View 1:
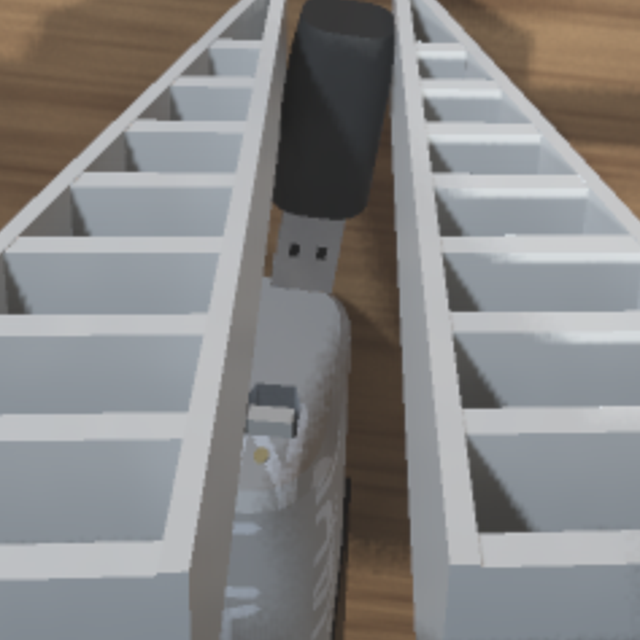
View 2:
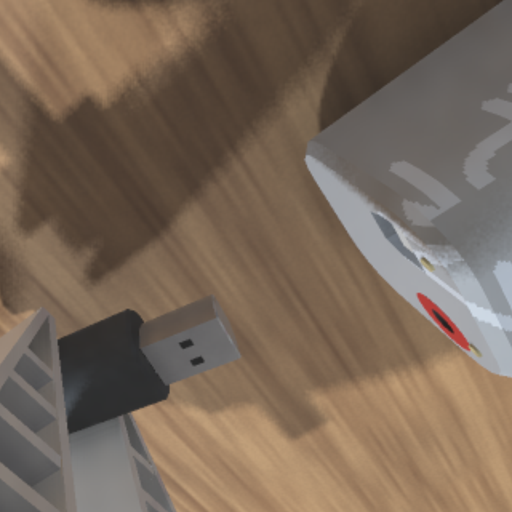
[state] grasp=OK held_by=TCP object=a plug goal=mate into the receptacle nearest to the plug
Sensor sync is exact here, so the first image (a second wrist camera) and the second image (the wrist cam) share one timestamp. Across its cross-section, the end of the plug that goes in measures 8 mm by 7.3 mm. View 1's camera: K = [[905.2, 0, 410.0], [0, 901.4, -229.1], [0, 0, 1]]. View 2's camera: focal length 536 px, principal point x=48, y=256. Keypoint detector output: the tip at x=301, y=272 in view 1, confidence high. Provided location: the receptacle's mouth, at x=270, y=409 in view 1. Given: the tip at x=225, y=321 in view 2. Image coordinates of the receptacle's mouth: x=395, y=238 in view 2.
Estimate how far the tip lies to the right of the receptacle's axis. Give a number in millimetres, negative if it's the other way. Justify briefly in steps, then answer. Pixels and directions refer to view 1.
Tip at x=301, y=272, receptacle at x=270, y=409
Gap along the axis ≈ 24.5 mm
Pushed straight in, it lands at x=298, y=412
Its miss has a component of 27.7 px to the right
Scale that way ≈ 7.17 px/mm
Offset = 27.7 / 7.17 = 3.9 mm
Answer: 3.9
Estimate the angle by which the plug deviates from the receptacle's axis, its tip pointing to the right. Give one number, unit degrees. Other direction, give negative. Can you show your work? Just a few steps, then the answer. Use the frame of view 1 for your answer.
Tip at x=301, y=272
30 mm back along its center line: x=340, y=63
If it were straight, that would be at x=306, y=77
The difference has a component of 34.9 px to the right
At about 7.9 px/mm, that's 34.9 / 7.9 = 4.4 mm
Its rear end leans asin(4.4 / 30) = 8° that way, so its tip points to the left
Answer: -8
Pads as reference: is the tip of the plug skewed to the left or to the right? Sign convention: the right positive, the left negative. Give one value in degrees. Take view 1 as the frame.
-8
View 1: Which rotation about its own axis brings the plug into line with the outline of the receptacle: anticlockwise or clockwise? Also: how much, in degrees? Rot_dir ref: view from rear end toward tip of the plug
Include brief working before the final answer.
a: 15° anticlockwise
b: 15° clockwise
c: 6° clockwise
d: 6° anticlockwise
Across its tip, its midline runs from x=272, y=268 to x=331, y=275
Matched to the receptacle, that would run from x=272, y=266 to x=331, y=277
So it's rolled about 6° anticlockwise
Answer: c
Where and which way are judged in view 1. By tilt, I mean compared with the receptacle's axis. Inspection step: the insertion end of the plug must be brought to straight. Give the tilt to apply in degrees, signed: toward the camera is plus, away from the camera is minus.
-7°
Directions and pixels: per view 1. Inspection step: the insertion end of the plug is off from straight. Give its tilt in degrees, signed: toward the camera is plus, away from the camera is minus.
7°
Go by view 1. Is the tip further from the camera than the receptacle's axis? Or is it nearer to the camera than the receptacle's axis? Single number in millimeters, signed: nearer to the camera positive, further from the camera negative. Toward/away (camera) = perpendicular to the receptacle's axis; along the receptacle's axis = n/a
0.7
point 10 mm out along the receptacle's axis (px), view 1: x=271, y=354
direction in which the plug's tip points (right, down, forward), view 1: [-0.18, 0.98, 0.13]
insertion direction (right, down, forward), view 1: [-0.05, 0.96, 0.27]
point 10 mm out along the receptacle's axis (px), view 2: x=327, y=280
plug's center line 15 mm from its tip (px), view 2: x=132, y=358
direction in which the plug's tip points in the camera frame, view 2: [0.84, -0.42, -0.35]
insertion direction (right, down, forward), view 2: [0.76, -0.59, -0.28]
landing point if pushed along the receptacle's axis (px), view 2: x=384, y=219
